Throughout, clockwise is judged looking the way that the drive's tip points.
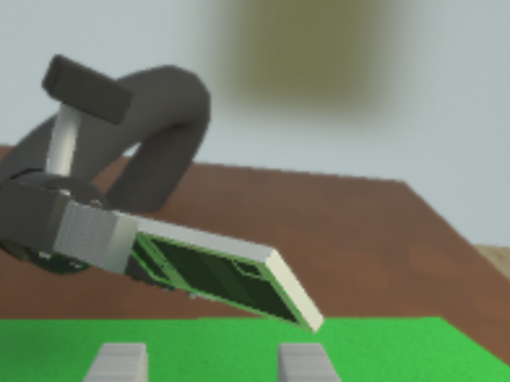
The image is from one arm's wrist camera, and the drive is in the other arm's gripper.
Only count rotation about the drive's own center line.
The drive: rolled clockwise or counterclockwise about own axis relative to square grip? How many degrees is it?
counterclockwise, 27°
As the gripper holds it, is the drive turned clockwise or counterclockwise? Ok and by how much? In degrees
counterclockwise, 27°
